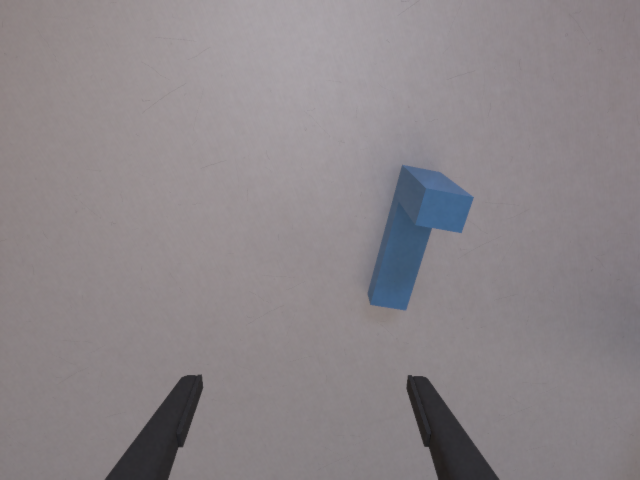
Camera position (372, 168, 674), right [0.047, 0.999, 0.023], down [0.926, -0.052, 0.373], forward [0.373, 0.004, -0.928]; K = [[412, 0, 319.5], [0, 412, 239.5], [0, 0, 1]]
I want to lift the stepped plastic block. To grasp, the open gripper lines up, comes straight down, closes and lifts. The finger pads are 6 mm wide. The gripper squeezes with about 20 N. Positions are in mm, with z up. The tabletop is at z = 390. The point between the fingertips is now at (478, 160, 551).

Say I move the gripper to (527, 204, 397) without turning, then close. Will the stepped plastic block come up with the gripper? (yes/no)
yes

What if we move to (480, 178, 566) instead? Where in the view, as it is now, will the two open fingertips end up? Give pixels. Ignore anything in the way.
(244, 415) and (466, 415)

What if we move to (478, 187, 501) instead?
(283, 306) and (439, 308)

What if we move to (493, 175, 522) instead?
(256, 361) and (424, 362)

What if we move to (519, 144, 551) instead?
(178, 463) and (364, 462)
